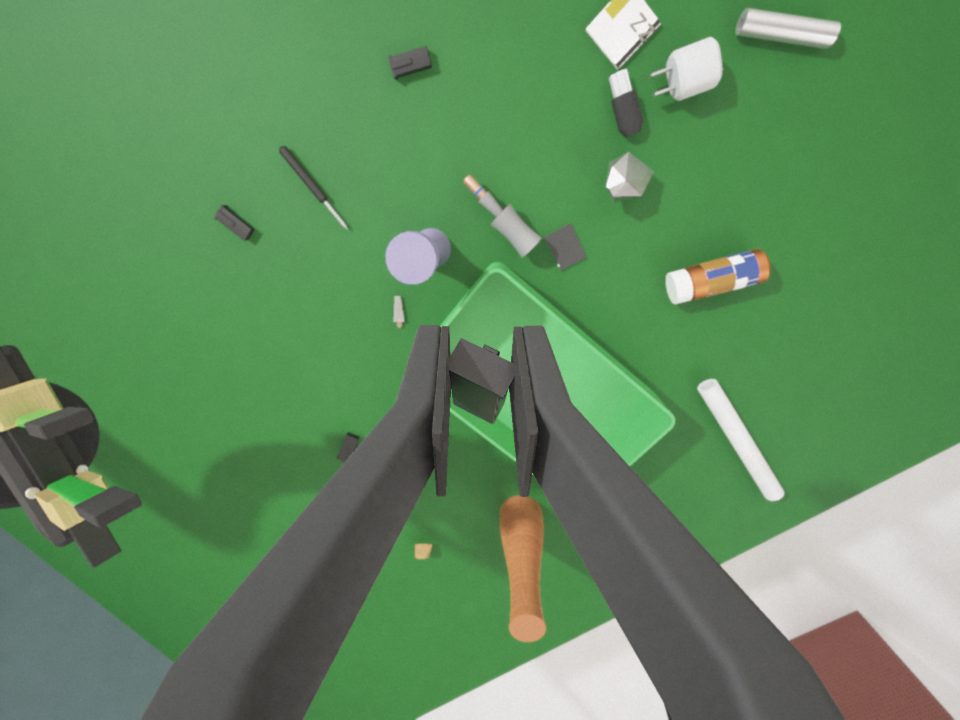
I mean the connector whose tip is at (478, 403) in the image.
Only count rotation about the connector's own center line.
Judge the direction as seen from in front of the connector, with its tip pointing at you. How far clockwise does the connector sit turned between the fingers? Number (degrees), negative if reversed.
-28
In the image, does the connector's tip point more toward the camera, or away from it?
Away
